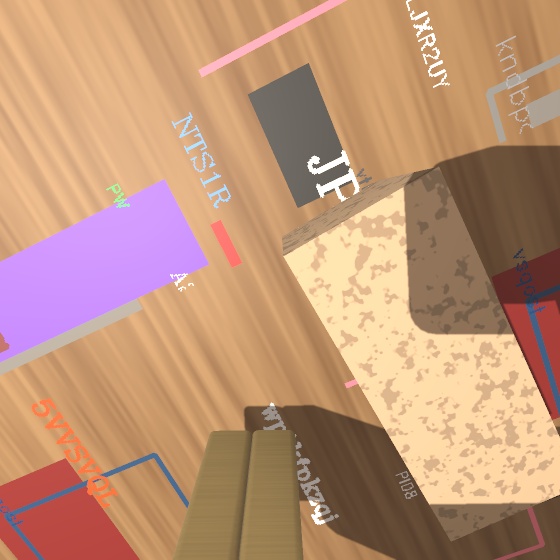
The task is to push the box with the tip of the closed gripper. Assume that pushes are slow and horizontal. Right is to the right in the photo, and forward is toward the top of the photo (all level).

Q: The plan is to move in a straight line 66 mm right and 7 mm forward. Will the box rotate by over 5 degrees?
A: Yes.
